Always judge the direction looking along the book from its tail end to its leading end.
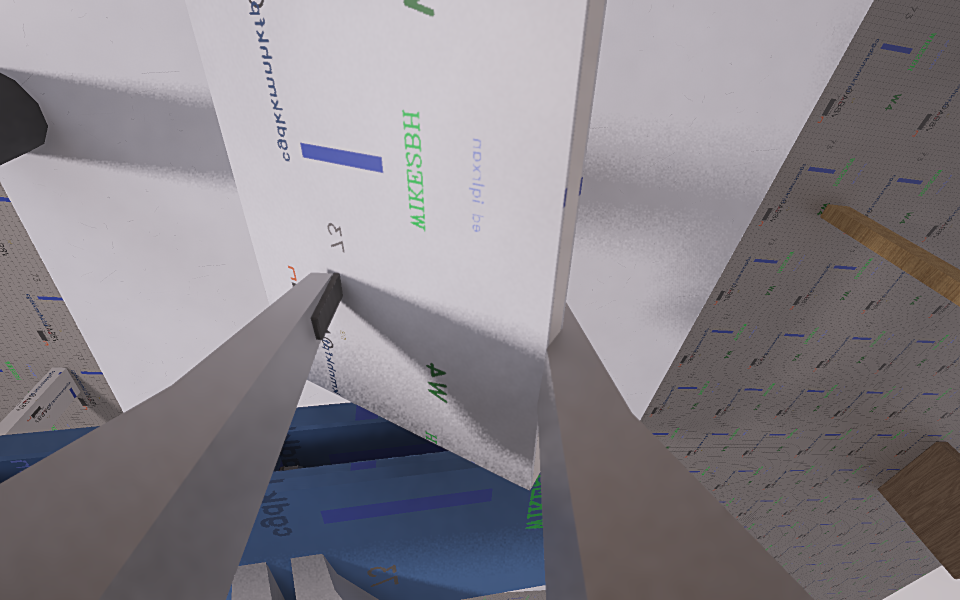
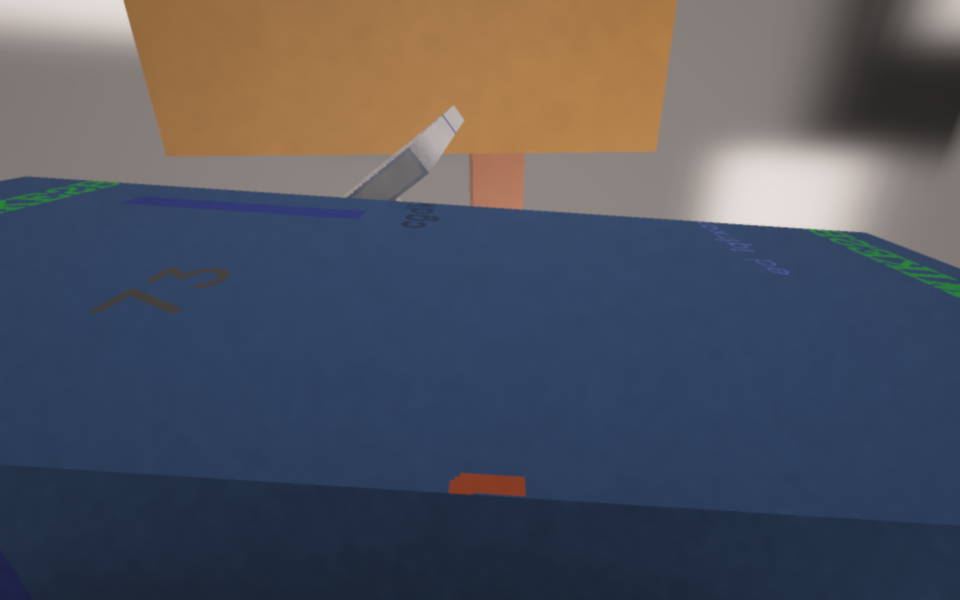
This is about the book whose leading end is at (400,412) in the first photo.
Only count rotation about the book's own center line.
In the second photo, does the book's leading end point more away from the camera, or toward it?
Toward
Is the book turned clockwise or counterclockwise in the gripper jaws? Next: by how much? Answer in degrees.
28.5° clockwise
